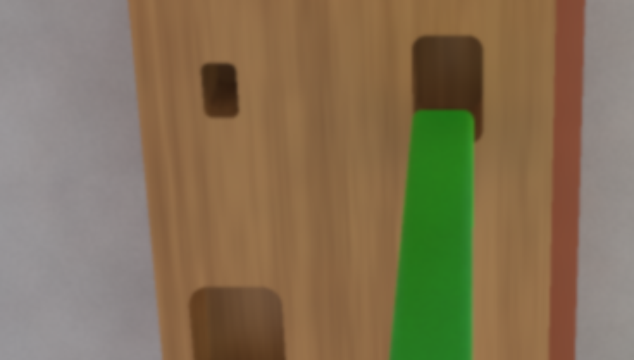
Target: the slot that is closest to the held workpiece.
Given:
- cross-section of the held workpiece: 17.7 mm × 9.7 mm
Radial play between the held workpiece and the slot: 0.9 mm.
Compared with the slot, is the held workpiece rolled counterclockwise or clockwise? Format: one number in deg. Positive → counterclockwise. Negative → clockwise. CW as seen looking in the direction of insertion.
0
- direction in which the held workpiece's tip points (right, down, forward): [0.00, -0.38, 0.92]

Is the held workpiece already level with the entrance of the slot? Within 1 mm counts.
no
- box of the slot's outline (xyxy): [411, 34, 483, 144]

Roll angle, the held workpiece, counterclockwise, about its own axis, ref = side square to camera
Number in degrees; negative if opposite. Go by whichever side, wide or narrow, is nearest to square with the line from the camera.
3
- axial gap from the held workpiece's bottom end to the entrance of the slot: 8.4 mm
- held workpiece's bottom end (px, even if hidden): (443, 157)
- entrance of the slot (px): (447, 90)
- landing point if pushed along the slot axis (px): (444, 135)

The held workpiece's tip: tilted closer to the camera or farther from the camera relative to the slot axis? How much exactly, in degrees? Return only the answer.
0°

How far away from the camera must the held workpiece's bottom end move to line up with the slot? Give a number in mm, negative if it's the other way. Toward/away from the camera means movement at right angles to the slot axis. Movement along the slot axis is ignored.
-8.0
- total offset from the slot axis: 8.0 mm
